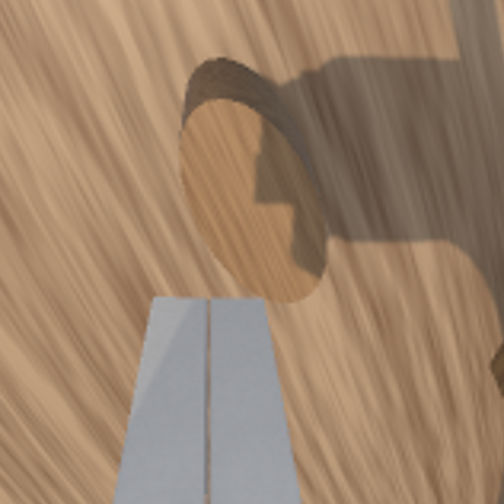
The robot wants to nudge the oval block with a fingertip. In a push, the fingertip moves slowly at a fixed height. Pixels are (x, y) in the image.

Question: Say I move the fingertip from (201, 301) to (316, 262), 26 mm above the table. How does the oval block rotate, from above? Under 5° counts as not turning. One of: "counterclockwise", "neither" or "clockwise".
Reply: counterclockwise
